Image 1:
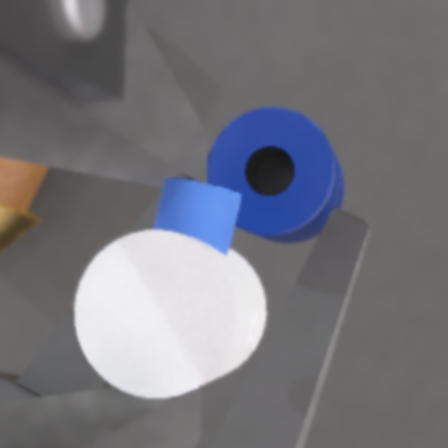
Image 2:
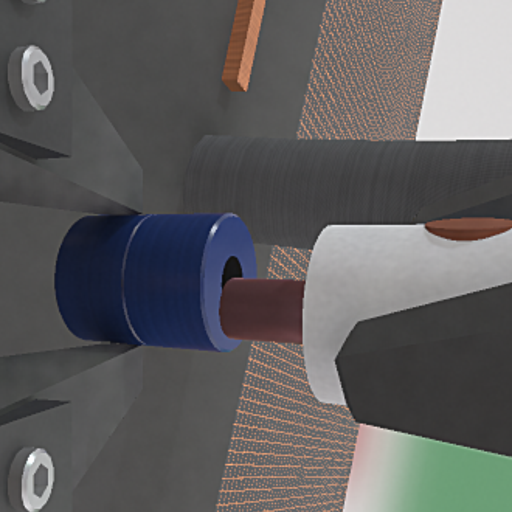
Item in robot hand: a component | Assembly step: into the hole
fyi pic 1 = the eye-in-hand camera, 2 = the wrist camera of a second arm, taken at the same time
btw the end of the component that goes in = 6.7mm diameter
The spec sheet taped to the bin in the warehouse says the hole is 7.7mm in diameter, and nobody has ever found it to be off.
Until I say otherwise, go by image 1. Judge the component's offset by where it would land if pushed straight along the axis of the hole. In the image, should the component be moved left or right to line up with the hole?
Right

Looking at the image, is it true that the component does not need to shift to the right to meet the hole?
No

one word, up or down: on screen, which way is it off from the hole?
down

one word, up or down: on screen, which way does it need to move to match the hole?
up

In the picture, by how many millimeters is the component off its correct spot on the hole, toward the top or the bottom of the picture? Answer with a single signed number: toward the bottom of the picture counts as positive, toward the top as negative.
+20.5 mm
